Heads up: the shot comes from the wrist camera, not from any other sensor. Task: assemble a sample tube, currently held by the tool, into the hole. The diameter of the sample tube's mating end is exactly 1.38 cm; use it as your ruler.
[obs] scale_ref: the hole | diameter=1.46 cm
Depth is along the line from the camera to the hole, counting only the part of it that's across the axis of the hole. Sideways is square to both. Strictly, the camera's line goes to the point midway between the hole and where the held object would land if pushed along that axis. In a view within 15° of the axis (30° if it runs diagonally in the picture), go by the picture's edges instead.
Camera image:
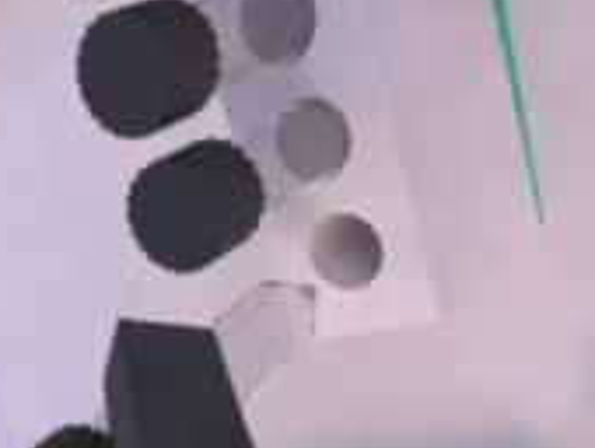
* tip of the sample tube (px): (308, 292)

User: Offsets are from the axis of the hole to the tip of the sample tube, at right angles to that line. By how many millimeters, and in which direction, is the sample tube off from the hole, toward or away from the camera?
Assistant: 4 mm away from the camera
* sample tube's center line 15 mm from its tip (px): (270, 326)
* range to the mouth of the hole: 18.5 cm
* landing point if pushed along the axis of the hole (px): (337, 270)
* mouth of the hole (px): (345, 252)
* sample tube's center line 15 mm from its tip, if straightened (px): (266, 324)

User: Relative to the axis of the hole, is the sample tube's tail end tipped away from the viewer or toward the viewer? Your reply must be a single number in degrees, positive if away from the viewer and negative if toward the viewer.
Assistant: -2

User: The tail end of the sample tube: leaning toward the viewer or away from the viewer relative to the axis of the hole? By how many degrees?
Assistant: 2° toward
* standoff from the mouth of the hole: 11 mm
